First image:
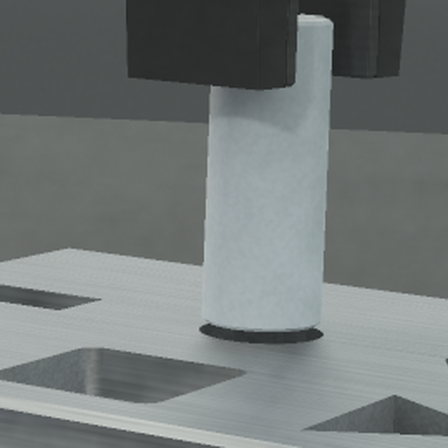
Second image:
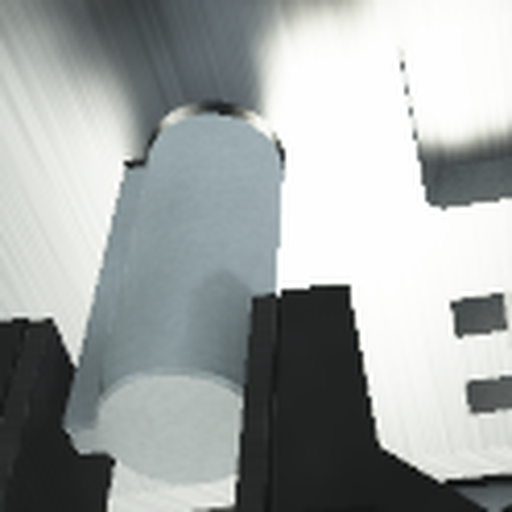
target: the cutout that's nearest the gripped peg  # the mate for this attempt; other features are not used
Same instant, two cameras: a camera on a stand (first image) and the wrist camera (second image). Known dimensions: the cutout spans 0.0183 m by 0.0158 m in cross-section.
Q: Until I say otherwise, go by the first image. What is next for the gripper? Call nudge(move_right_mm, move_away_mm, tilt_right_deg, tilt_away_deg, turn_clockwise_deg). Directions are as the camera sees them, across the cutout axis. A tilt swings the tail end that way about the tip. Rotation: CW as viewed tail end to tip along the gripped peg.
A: nudge(0.1, 0.0, 0, 0, -3)
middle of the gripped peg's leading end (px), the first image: [261, 321]
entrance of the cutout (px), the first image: [261, 331]
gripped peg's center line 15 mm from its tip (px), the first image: [265, 203]
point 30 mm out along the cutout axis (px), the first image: [270, 96]
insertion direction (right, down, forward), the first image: [-0.04, 1.00, 0.04]
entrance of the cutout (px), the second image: [216, 163]
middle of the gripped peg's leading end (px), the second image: [216, 170]
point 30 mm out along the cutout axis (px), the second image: [191, 351]
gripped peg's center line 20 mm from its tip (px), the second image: [199, 289]
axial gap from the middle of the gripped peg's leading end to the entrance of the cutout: 1 mm
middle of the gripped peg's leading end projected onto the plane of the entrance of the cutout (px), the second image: [217, 163]
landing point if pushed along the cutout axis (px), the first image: [260, 331]
